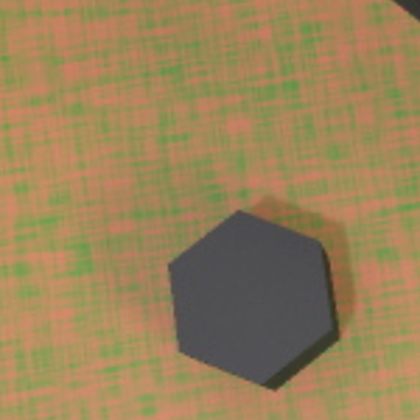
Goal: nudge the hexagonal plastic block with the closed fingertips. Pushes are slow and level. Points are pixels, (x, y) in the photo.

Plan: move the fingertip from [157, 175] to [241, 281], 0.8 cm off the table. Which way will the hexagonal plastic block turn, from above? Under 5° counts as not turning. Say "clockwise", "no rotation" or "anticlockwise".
no rotation
